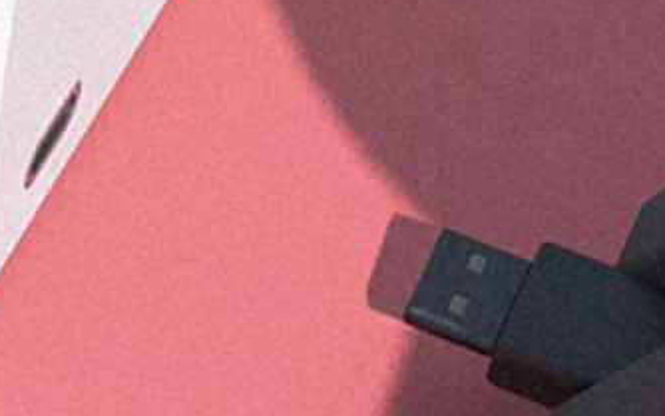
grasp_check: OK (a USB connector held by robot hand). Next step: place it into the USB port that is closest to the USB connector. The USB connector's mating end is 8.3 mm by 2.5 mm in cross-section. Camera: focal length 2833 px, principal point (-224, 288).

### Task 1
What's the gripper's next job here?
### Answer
Roll the USB connector 16° clockwise, as seen from its tail end. Then push it straight in.
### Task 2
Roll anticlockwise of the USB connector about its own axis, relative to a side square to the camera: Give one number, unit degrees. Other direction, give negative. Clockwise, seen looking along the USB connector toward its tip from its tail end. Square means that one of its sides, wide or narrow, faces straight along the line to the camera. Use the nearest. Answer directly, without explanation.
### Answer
-25
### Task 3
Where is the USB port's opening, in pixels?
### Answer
(52, 134)
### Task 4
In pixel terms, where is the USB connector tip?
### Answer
(422, 274)
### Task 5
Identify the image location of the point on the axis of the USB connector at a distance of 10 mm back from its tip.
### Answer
(552, 326)
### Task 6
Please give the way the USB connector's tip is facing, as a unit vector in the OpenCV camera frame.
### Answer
[-0.89, -0.38, 0.27]
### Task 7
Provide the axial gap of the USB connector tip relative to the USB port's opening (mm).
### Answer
29.8
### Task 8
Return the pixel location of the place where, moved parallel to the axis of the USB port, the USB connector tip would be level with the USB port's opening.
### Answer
(54, 128)
